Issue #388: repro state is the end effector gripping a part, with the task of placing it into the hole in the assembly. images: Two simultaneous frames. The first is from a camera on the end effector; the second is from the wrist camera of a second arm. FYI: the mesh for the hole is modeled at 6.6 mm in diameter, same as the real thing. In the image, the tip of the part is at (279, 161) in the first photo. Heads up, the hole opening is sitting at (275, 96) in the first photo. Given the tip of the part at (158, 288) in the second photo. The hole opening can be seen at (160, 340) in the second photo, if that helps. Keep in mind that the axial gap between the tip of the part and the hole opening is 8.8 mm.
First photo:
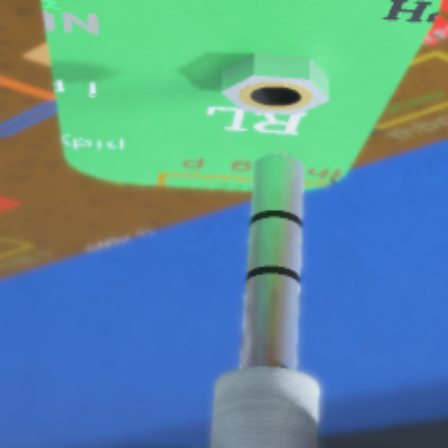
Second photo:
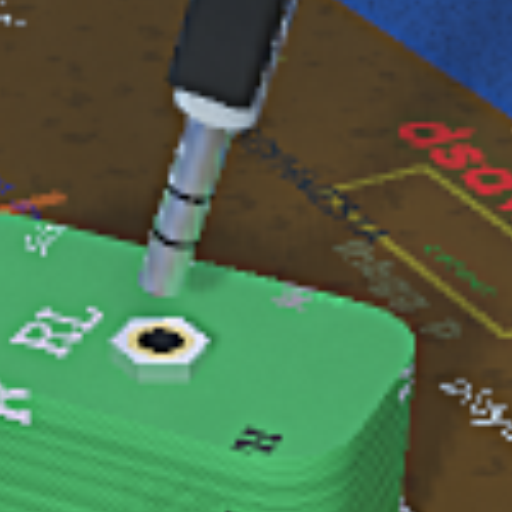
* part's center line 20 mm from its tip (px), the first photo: (271, 305)
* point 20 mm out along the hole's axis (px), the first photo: (272, 246)
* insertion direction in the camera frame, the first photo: [-0.01, -0.94, 0.34]
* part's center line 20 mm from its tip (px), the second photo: (196, 169)
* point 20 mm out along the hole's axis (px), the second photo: (164, 216)
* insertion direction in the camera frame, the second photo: [0.01, 0.83, 0.56]
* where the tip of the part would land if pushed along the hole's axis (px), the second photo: (156, 342)
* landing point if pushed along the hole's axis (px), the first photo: (280, 97)
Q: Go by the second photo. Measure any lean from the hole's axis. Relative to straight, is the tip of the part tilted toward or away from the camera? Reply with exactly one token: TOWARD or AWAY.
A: AWAY
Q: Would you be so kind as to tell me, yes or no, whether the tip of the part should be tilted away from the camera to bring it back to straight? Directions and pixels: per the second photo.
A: No
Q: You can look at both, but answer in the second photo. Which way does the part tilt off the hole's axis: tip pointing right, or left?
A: left
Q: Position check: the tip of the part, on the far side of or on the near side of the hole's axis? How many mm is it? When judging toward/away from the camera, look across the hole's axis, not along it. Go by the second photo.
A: 0.5 mm to the near side
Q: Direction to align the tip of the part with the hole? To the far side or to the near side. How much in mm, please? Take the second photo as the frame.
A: 0.5 mm to the far side
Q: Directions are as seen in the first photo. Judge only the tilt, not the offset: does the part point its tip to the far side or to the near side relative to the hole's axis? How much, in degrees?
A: 14° to the far side
